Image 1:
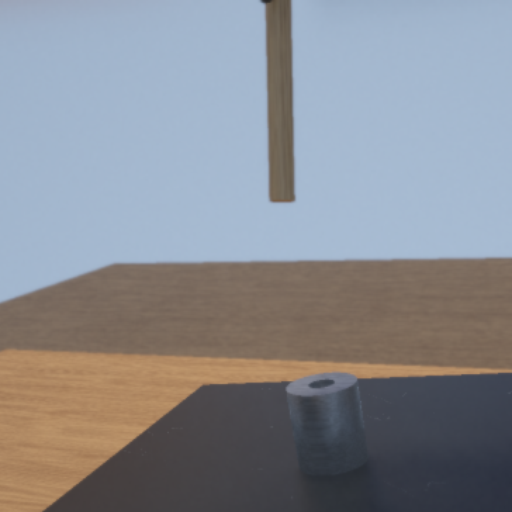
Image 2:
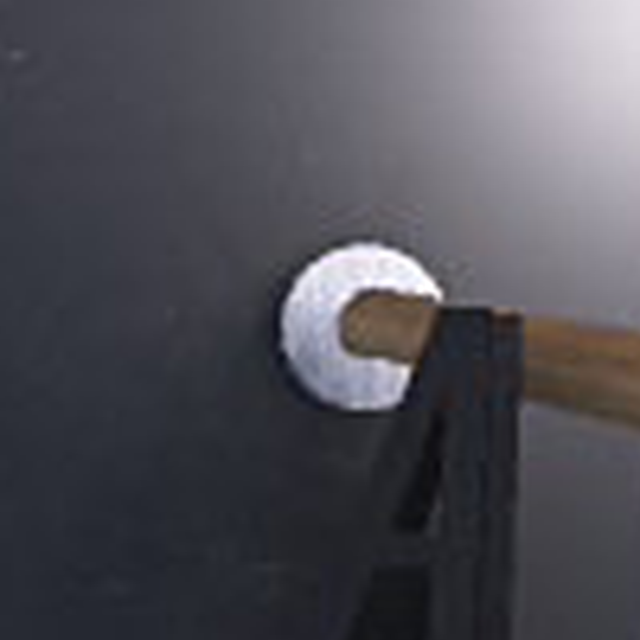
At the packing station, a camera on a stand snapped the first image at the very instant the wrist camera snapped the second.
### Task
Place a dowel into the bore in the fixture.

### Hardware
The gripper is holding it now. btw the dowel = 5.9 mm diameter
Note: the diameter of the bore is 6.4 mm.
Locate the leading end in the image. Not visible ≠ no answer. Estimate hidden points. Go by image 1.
[282, 201]
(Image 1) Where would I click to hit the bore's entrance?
[321, 383]
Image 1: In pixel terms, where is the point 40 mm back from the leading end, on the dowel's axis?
[278, 19]
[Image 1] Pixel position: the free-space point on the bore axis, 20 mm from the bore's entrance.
[308, 302]
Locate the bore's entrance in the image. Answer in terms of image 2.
[365, 328]
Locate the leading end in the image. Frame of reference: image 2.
[373, 321]
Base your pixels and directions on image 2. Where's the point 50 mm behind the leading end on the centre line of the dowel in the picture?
[595, 370]
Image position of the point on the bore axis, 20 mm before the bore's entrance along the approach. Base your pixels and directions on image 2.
[363, 341]
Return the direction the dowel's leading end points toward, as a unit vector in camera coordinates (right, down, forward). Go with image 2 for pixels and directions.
[-0.25, 0.08, 0.96]
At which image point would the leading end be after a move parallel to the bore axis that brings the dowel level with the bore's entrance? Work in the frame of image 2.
[375, 295]
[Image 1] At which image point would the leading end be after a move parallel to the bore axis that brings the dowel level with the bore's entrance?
[310, 382]
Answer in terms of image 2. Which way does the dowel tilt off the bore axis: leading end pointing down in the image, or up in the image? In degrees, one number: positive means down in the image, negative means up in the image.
-0.3
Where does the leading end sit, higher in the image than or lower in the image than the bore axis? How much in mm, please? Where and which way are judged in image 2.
Higher, 3.4 mm
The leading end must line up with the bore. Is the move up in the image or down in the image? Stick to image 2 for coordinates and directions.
Down
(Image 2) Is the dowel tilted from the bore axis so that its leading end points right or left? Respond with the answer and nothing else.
Left
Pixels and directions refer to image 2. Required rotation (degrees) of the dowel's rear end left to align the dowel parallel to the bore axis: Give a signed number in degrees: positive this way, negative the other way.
16.3
